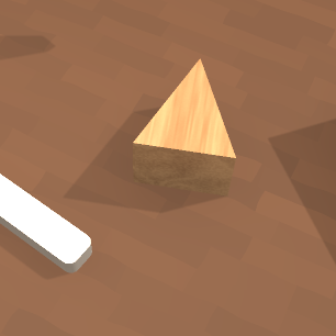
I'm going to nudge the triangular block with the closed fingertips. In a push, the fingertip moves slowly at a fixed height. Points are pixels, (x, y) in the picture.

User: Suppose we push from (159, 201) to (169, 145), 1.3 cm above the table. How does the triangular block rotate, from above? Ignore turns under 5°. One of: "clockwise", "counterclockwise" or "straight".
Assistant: clockwise
